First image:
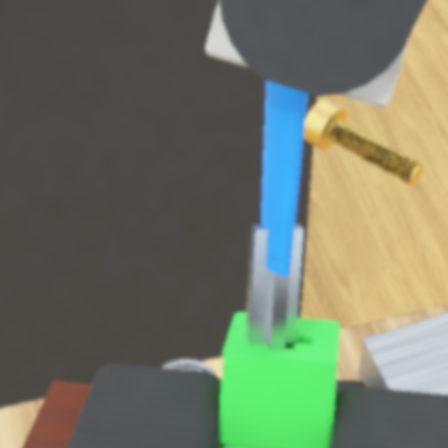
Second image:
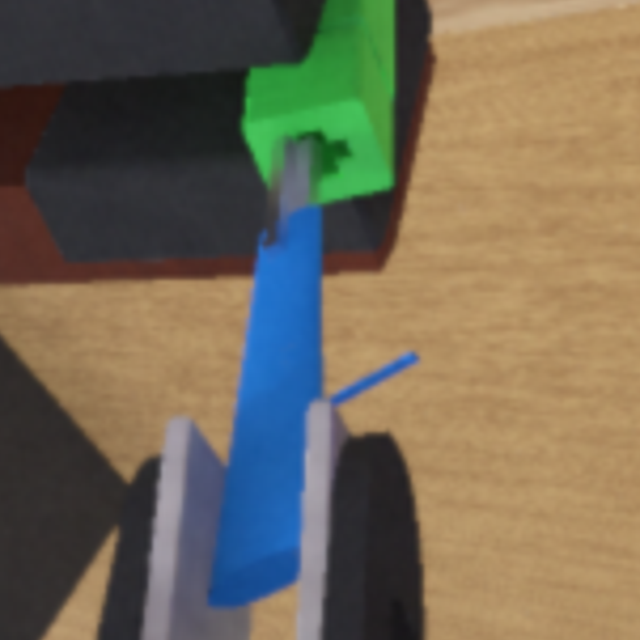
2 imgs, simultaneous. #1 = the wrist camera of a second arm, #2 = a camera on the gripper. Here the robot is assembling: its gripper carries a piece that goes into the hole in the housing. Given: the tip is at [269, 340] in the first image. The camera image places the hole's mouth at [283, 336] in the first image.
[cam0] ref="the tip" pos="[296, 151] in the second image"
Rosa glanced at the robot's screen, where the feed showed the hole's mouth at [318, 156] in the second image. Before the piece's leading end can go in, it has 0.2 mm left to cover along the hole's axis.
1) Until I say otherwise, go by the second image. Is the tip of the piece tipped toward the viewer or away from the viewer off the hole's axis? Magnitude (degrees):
0 degrees
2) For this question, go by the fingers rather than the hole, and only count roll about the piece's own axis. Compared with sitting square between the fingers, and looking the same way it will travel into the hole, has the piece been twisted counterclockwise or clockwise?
counterclockwise
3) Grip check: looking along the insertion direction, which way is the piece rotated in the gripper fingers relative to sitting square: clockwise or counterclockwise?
Counterclockwise
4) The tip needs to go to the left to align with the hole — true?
No
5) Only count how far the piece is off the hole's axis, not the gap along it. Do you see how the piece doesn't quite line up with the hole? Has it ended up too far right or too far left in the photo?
It's ended up too far left.
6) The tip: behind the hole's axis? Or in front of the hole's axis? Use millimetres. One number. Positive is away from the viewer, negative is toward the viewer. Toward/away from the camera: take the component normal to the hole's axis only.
-0.5
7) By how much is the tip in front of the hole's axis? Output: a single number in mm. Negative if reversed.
0.5
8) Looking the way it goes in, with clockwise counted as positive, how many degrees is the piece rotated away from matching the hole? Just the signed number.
-22
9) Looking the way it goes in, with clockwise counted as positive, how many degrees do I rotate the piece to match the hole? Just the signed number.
+22
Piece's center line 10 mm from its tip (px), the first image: [278, 215]
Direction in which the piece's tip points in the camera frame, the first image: [-0.06, 0.99, 0.15]
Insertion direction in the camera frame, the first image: [-0.06, 0.99, 0.15]
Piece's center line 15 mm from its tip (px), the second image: [282, 346]
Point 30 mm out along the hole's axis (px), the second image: [292, 609]
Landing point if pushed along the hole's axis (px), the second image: [296, 149]
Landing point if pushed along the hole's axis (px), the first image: [269, 342]
